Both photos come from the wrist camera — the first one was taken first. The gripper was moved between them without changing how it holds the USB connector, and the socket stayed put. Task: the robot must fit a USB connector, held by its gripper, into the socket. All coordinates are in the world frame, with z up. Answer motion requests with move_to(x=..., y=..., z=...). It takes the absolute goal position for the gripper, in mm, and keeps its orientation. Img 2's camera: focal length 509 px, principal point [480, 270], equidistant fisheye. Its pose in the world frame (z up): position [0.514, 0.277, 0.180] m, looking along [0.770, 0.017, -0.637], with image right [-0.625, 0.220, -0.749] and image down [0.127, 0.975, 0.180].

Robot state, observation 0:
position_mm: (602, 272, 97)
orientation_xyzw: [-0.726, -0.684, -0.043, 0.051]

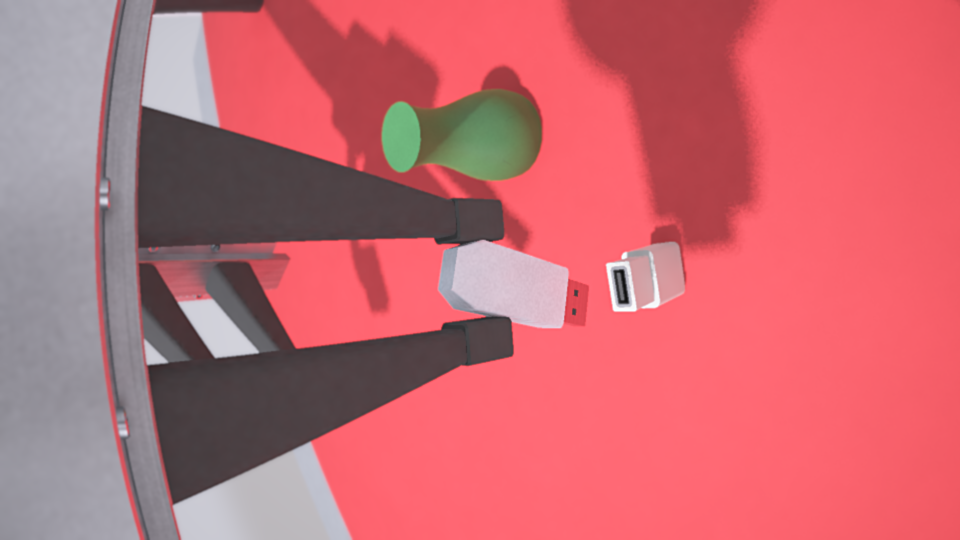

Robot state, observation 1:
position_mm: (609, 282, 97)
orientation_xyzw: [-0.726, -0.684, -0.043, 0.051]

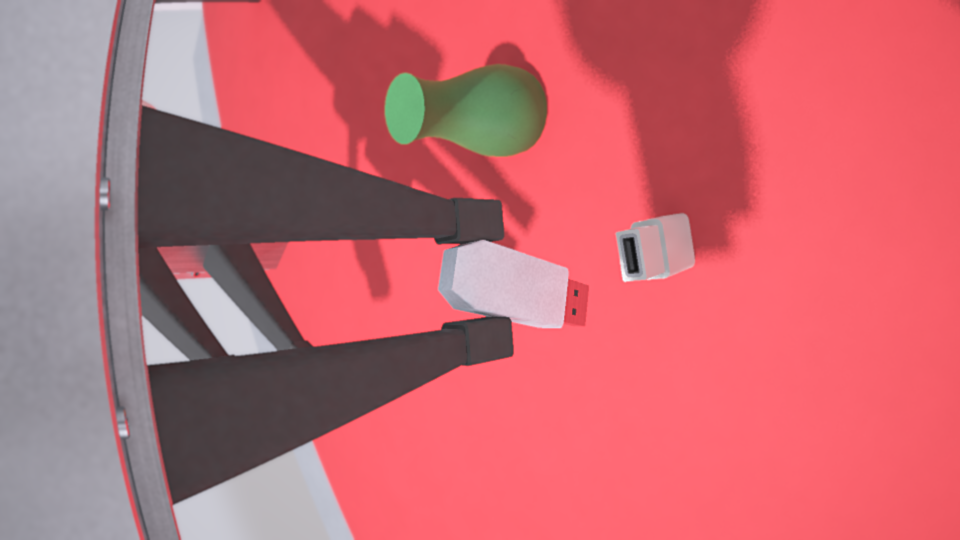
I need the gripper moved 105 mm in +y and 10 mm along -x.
move_to(x=599, y=387, z=97)

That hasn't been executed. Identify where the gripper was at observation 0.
(602, 272, 97)

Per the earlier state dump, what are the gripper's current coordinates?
(609, 282, 97)

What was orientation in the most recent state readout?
[-0.726, -0.684, -0.043, 0.051]
